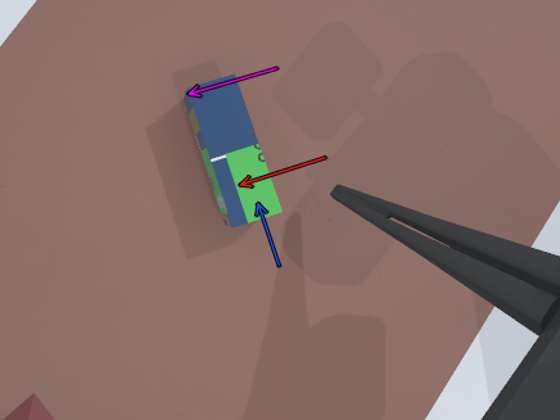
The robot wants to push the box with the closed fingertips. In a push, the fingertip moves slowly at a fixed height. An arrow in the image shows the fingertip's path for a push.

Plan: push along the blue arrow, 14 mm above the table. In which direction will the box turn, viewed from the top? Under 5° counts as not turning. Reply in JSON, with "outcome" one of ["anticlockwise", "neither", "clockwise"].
{"outcome": "neither"}
